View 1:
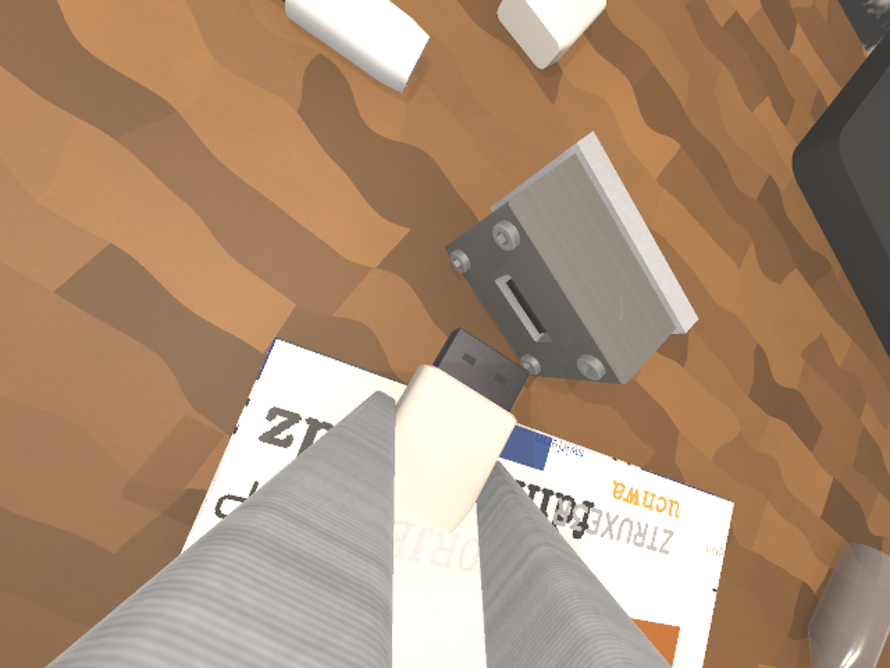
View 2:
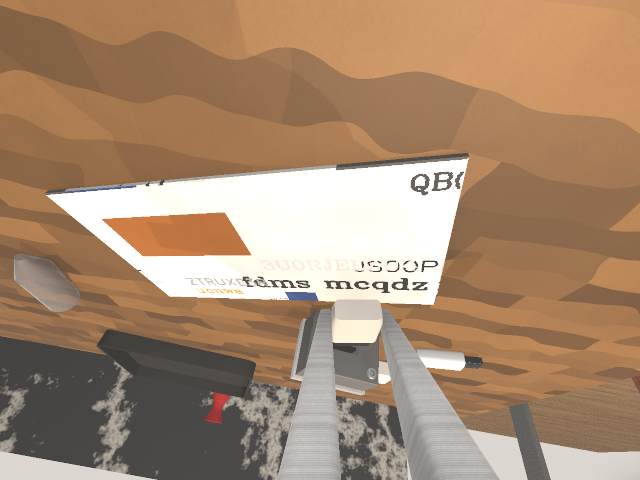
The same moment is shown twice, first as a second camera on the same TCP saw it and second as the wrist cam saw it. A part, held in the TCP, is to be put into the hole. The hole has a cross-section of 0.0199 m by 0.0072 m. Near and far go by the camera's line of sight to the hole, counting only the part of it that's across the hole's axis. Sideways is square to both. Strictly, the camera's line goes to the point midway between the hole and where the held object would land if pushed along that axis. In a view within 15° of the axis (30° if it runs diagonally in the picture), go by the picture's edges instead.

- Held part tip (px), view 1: [490, 351]
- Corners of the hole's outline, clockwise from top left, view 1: [493, 279], [508, 274], [553, 341], [535, 342]
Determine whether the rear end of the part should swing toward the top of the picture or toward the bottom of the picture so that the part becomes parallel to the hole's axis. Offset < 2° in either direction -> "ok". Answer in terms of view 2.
Down
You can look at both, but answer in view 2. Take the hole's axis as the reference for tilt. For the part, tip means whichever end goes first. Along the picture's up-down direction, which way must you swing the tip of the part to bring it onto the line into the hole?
Upward
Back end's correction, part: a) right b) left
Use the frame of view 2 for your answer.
a
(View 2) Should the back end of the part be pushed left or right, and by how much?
Right, 20°
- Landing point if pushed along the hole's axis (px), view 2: [341, 346]
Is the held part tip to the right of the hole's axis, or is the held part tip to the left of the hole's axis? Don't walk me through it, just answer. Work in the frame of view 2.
Left
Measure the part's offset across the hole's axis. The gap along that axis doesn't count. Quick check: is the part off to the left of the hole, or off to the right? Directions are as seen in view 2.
It's off to the left.
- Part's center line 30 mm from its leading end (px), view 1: [425, 468]
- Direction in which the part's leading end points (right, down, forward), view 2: [0.00, 0.65, 0.76]
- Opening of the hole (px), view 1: [522, 310]
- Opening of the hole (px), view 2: [344, 345]
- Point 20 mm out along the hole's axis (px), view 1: [465, 360]
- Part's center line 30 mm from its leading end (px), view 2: [356, 316]
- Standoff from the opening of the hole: 1.38 cm
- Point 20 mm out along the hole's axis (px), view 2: [359, 335]
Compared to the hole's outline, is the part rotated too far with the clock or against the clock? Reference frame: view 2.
against
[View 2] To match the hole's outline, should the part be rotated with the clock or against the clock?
with
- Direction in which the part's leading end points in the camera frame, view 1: [0.50, -0.84, 0.22]
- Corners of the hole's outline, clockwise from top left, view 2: [330, 335], [359, 343], [359, 355], [329, 347]
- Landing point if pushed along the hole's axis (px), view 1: [529, 316]
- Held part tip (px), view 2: [351, 339]
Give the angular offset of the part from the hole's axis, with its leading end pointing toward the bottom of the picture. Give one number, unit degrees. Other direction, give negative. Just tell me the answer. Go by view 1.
-19
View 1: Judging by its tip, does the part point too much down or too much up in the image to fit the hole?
up
